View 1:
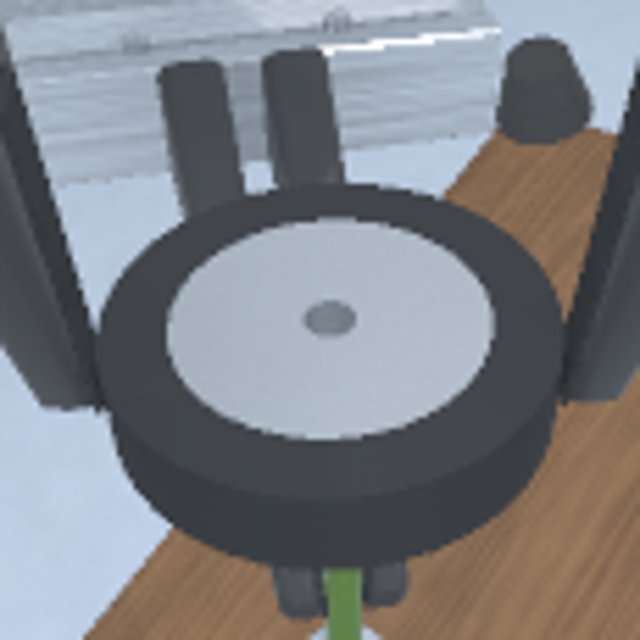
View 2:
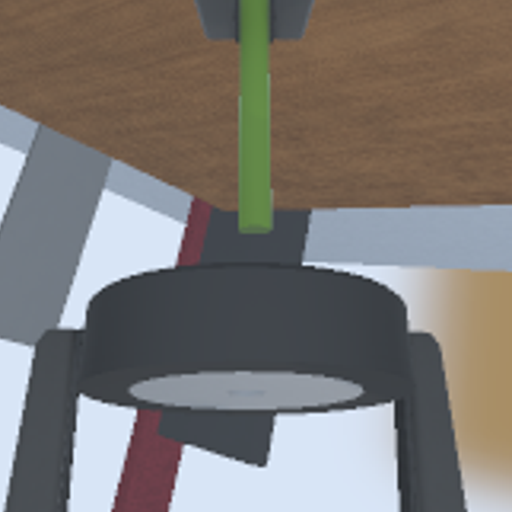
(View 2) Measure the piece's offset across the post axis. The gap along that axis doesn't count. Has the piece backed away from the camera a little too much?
Yes

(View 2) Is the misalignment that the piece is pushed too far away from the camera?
Yes

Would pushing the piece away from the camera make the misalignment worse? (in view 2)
Yes

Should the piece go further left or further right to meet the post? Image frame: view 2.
right

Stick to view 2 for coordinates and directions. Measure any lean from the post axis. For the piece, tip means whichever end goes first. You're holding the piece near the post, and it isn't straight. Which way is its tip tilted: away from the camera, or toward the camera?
away
